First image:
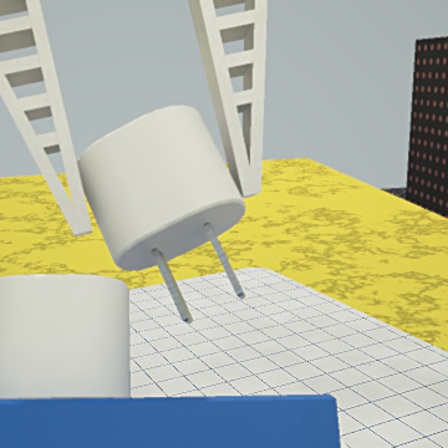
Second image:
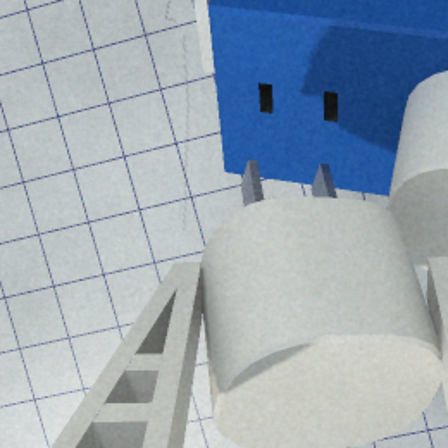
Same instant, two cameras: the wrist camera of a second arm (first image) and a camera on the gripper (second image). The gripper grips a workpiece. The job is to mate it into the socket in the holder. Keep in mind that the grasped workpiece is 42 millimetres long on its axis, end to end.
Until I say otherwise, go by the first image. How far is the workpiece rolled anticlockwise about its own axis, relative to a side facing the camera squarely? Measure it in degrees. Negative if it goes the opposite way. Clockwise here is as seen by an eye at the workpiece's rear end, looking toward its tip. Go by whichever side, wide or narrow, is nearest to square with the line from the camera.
-5
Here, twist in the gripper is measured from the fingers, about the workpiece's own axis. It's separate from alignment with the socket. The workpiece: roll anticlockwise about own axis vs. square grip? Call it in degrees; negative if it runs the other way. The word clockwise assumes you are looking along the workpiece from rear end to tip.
-16
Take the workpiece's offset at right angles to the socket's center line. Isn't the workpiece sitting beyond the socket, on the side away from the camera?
No
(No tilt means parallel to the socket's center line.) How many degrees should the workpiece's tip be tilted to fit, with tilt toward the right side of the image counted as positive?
-22°
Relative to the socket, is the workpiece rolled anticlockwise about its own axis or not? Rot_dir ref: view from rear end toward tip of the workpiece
no
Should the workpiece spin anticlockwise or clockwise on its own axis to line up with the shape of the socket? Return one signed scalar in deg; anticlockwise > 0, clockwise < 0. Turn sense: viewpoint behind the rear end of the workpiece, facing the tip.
+16
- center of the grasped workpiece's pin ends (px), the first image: x=215, y=309
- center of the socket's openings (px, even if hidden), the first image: x=228, y=400
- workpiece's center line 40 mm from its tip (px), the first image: x=142, y=154
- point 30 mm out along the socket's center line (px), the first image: x=220, y=262
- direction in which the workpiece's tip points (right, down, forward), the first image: [0.39, 0.88, -0.26]
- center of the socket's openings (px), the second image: x=298, y=102
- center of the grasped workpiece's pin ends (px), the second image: x=284, y=173
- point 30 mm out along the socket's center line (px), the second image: x=258, y=222
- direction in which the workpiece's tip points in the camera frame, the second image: [-0.18, -0.60, 0.78]
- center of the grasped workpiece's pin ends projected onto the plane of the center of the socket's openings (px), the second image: x=307, y=100
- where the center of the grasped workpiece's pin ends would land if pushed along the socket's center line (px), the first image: x=219, y=400
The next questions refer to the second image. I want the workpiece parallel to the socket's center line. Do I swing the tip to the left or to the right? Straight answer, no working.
right
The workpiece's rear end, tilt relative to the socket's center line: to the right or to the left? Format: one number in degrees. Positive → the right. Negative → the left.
+22
